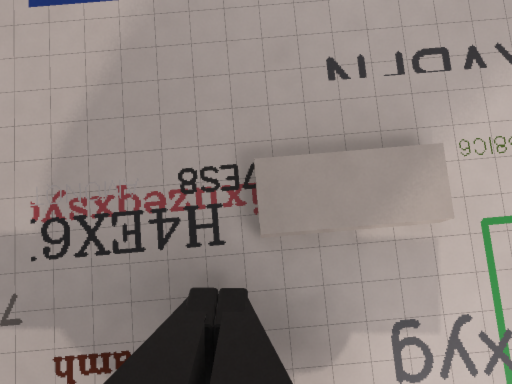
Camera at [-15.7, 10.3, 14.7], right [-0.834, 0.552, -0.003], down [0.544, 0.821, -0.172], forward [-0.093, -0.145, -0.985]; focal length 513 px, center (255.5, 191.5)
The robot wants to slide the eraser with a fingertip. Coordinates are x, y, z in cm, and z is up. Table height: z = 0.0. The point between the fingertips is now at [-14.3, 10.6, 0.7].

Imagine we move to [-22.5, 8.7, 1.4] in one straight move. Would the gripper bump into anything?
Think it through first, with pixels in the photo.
Path of the gripper's tip: [219, 321] to [430, 93]
Height above the table: 0.7 cm to 1.4 cm
After 2.5 cm, a finger hits the eraser at [260, 234].
Answer: Yes.

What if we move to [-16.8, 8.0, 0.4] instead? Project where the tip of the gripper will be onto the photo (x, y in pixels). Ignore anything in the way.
[244, 191]

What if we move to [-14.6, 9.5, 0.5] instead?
[204, 278]
